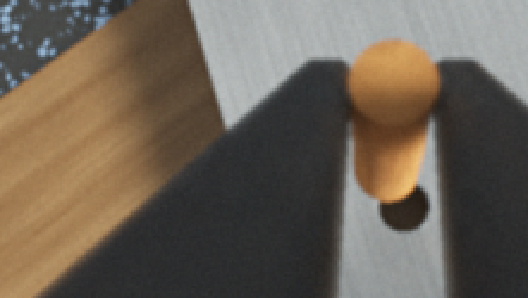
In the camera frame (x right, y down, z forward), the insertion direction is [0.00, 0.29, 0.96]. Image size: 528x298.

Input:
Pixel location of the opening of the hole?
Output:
[403, 206]

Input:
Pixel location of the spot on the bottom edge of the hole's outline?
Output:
[404, 232]

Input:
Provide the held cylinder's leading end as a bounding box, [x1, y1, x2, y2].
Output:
[353, 136, 418, 201]

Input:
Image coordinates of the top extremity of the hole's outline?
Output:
[403, 179]

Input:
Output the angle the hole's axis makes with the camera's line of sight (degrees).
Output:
5

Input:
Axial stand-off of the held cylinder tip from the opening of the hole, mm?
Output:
Can't tell exactly from nearly end-on: roughly 41 to 59 mm. A look from the side would settle it.

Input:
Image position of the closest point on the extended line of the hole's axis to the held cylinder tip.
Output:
[407, 171]

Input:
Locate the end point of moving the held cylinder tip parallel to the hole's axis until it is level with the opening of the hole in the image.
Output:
[387, 203]

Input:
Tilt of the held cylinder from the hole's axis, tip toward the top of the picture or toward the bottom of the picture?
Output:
down

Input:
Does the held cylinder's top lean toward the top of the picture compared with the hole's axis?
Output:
yes

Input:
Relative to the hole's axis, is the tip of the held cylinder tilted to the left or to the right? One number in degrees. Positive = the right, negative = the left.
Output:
-1
